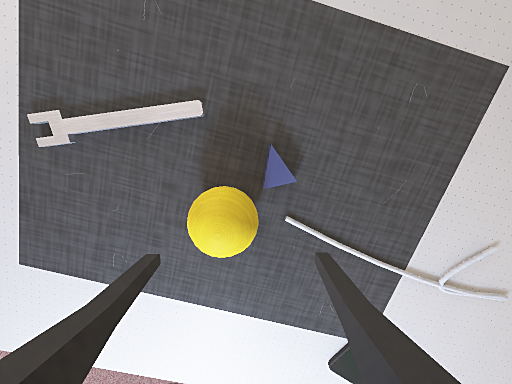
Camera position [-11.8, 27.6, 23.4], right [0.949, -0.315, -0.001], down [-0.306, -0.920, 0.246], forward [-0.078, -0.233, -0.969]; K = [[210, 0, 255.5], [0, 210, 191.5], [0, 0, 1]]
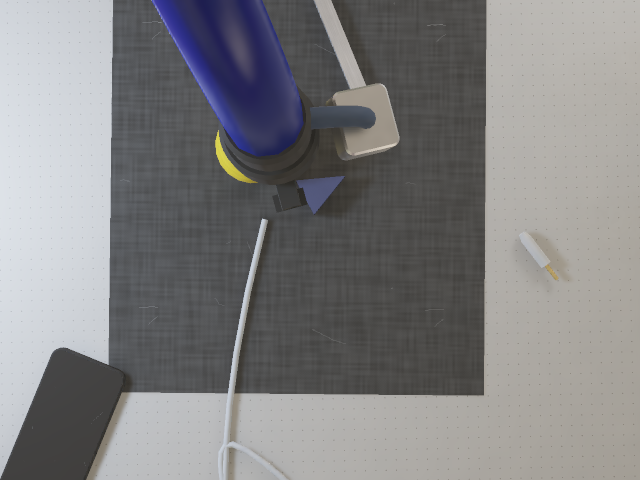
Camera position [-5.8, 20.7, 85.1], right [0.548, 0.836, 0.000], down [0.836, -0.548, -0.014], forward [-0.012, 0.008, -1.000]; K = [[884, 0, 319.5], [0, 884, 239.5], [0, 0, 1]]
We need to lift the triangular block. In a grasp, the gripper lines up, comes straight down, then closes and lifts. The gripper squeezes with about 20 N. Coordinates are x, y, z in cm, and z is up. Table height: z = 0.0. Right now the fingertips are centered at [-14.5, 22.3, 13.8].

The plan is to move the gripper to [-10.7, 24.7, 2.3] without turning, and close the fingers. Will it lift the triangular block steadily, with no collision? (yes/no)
no

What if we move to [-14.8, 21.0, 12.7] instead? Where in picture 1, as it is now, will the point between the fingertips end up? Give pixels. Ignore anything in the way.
[242, 267]

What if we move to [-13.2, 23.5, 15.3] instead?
[254, 244]

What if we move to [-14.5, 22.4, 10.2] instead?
[241, 226]

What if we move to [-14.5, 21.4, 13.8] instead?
[243, 272]

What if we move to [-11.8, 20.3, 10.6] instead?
[290, 245]

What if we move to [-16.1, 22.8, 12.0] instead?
[212, 240]
